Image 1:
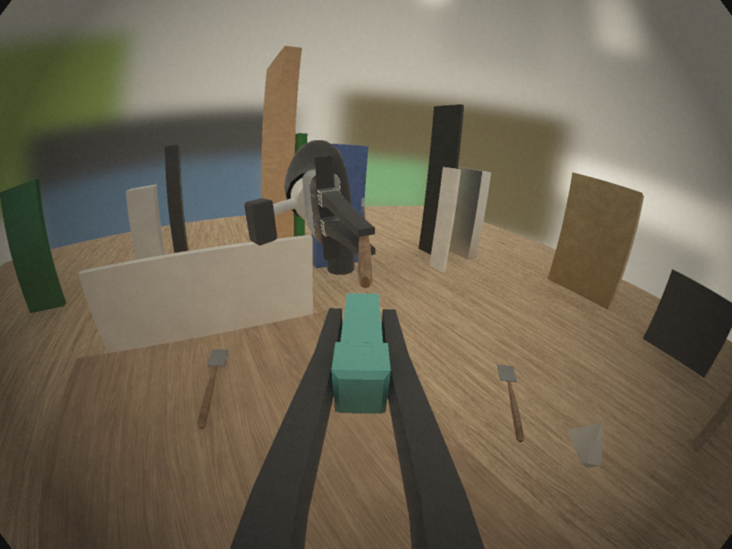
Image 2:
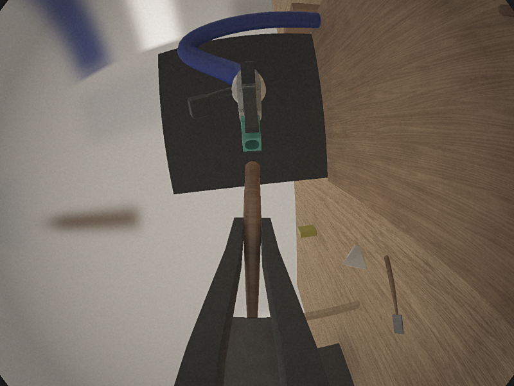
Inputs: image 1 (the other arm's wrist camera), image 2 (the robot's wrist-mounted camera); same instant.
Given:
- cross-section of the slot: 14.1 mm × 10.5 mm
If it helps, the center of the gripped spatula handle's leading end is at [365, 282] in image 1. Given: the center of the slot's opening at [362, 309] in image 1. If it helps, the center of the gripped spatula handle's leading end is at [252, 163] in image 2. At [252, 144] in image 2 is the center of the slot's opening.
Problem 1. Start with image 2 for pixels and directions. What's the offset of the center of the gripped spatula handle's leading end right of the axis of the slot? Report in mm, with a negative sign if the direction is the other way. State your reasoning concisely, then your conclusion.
Leading end at [252, 163], slot at [252, 144]
Gap along the axis ≈ 27.8 mm
Pushed straight in, it lands at [251, 146]
Its miss has a component of 0.7 px left
Scale that way ≈ 1.04 px/mm
Offset = 0.7 / 1.04 = 0.7 mm
Answer: -0.7

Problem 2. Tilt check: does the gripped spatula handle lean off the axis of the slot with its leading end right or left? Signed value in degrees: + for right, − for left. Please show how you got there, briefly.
Leading end at [252, 163]
50 mm back along its center line: [252, 209]
If it were straight, that would be at [255, 209]
The difference has a component of 3.4 px left
At about 1.49 px/mm, that's 3.4 / 1.49 = 2.3 mm
Its tail end leans asin(2.3 / 50) = 3° that way, so its leading end points right
Answer: 3

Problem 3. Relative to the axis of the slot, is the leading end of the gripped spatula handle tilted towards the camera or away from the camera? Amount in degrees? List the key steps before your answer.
If it were straight, the gripped spatula handle would be seen about 38° from end-on
It's seen about 37° from end-on
Its tail end leans 38 - 37 = 1° towards the camera, so its leading end points away from the camera
Answer: 1 degree away

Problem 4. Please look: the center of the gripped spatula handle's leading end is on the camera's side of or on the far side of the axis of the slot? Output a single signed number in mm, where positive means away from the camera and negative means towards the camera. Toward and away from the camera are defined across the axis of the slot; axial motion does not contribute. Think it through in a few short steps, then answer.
Image 2: leading end at [252, 163], slot at [252, 144]
Image 1: leading end at [365, 282], slot at [362, 309]
Let g be the gap along the axis, d the offset away from image 2's camera, and s the offset to the right in image 2
s ≈ -0.7 mm
In image 2 it looks 16.0 mm out along the axis: 0.54 g + 0.84 d = 16.0
In image 1 it looks 1.3 mm across the axis (right is positive): 1.0 d = 1.3
Solving: g = 27.6 mm, d = 1.3 mm
Answer: 1.3
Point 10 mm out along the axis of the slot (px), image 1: [362, 299]
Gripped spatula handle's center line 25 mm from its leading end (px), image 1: [364, 263]
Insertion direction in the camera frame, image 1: [0.00, 0.42, -0.91]
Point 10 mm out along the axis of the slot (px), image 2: [252, 150]
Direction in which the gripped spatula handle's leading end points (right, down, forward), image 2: [-0.01, -0.72, 0.70]
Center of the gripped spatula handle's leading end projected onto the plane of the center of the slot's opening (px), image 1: [365, 308]
